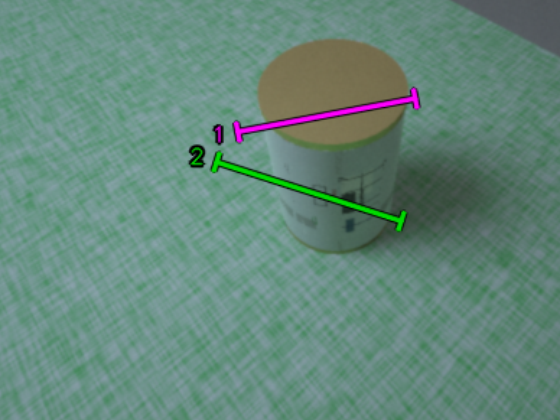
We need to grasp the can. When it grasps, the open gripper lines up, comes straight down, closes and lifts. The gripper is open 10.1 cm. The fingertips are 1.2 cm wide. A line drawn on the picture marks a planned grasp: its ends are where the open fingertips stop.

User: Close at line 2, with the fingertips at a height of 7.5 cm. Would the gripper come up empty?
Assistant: Yes.
